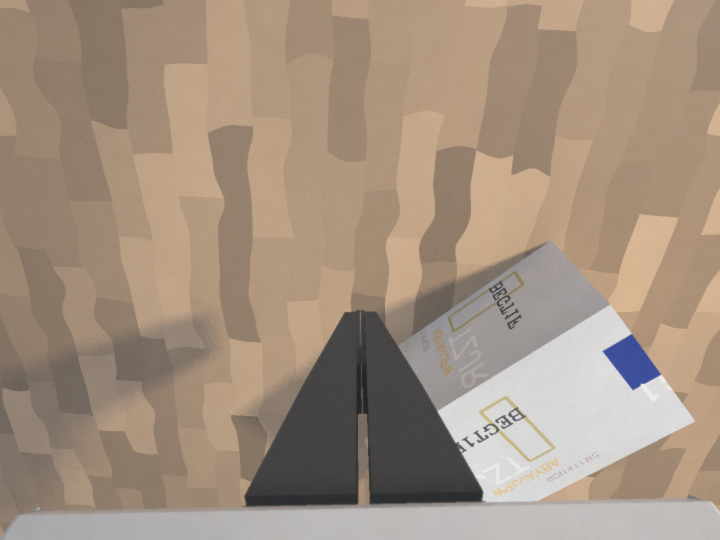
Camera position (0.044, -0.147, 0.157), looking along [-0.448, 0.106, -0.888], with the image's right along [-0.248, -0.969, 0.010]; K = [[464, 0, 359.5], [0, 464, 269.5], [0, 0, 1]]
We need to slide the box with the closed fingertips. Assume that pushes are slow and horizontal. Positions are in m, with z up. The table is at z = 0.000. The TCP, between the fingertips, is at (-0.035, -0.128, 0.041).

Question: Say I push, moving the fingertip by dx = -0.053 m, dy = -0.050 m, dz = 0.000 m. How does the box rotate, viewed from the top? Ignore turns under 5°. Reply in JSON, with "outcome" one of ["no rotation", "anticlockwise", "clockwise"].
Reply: {"outcome": "anticlockwise"}

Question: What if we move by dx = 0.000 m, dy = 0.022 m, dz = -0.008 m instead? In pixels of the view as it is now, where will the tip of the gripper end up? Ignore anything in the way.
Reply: (293, 334)

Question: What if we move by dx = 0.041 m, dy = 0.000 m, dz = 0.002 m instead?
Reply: (321, 211)

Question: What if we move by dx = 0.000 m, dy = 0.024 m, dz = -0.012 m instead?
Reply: (291, 328)
